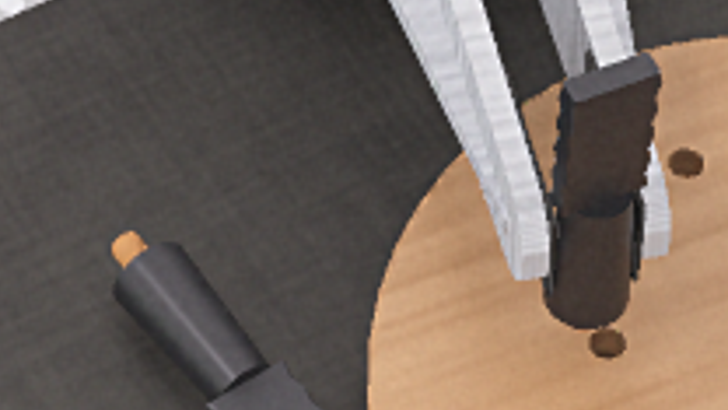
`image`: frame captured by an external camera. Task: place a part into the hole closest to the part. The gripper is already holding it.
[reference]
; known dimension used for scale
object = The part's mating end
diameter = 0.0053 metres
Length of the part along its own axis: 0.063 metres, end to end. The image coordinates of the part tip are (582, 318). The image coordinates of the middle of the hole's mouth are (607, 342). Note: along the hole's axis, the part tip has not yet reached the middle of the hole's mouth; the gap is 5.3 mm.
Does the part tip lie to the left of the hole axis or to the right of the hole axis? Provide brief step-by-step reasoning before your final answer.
Tip at (582, 318), hole at (607, 342)
Gap along the axis ≈ 5.3 mm
Pushed straight in, it lands at (580, 336)
Its miss has a component of 27.0 px to the left
Scale that way ≈ 6.07 px/mm
Offset = 27.0 / 6.07 = 4.4 mm
Final answer: left
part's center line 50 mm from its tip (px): (605, 132)
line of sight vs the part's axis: 34°
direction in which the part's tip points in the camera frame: [-0.08, 0.48, 0.87]
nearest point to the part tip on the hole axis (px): (609, 324)
